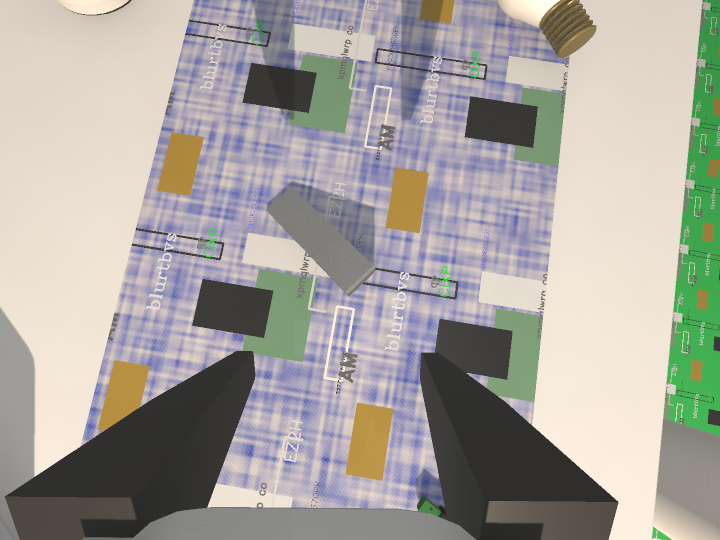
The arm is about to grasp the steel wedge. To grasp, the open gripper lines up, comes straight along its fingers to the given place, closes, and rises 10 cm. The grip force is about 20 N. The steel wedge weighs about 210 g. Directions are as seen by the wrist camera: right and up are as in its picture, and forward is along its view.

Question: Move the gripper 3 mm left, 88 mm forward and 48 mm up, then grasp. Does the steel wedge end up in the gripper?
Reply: Yes.

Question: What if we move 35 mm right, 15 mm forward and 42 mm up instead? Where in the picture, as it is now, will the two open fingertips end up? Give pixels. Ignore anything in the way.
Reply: (338, 265) and (490, 266)

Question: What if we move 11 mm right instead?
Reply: (279, 363) and (445, 365)
